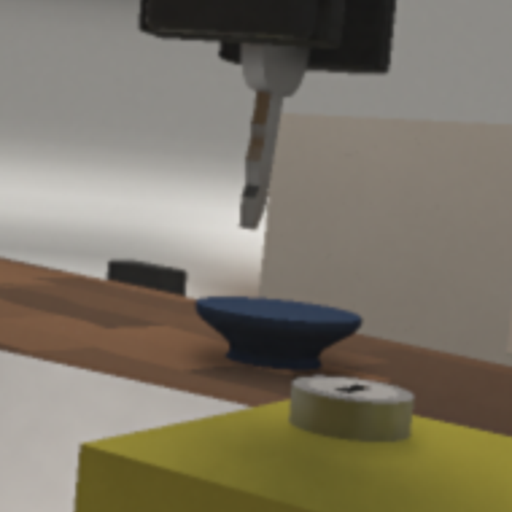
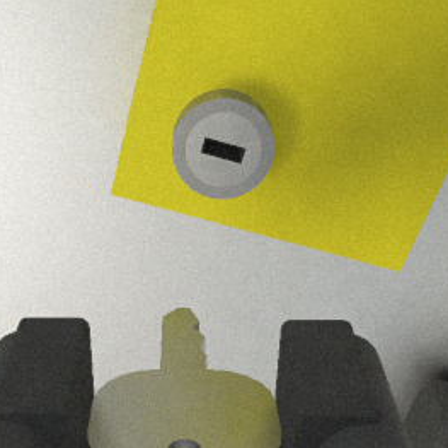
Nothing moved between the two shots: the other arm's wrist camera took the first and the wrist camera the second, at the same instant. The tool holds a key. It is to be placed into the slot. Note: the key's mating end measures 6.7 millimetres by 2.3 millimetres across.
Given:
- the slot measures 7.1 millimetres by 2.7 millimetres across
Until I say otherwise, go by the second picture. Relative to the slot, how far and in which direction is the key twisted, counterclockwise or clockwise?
It's twisted 15° counterclockwise.

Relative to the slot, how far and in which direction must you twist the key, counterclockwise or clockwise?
Twist it 15° clockwise.

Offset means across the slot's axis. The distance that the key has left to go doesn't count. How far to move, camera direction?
19.4 mm toward the camera.

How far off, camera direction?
19.4 mm too far from the camera.

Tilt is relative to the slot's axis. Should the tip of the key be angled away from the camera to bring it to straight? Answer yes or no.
no

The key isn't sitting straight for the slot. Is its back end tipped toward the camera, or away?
Toward

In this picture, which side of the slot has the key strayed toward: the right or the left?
It has strayed toward the left.

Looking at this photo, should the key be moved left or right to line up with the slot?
It should be moved right.

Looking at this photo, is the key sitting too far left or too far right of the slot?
It's sitting too far left.
